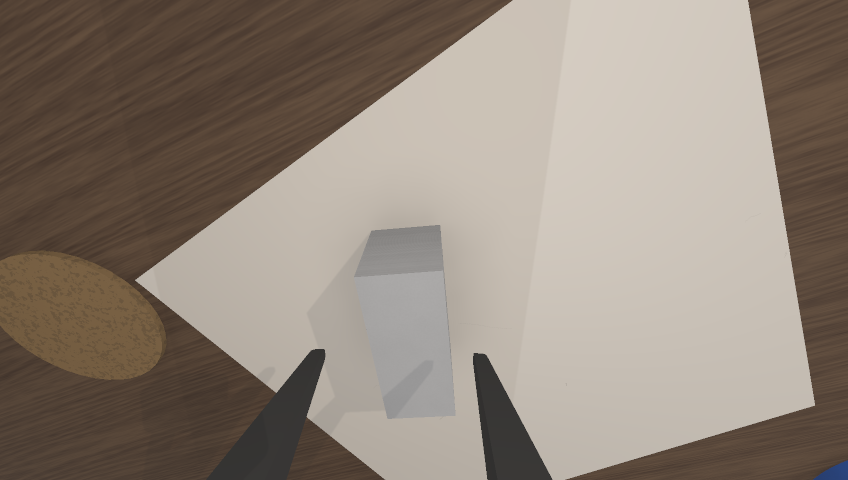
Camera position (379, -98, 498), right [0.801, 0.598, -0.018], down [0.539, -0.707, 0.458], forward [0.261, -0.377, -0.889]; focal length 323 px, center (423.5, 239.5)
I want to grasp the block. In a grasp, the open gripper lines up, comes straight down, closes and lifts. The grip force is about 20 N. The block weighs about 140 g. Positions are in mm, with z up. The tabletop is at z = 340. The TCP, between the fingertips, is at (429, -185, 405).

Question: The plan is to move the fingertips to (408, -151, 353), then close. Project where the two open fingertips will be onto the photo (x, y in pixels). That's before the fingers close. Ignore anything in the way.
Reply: (351, 208) and (472, 211)

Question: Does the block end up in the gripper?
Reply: No.
